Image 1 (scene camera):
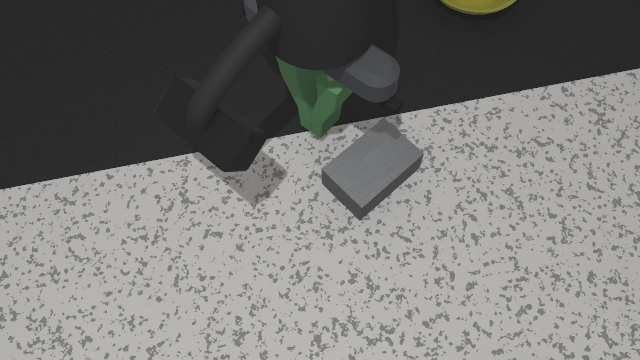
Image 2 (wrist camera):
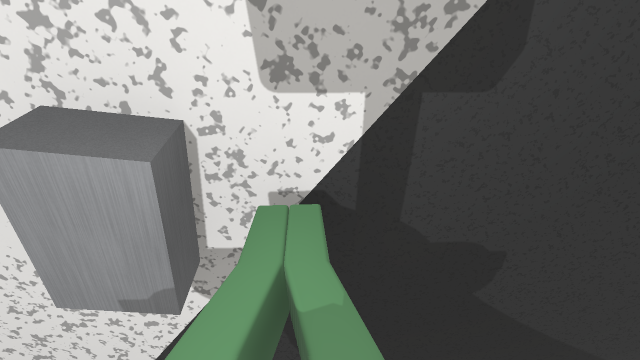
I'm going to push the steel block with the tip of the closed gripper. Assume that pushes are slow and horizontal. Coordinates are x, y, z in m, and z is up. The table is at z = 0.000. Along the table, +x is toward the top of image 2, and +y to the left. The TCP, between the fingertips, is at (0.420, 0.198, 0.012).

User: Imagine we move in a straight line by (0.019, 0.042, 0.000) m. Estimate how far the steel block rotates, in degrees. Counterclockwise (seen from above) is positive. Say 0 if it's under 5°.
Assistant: 16
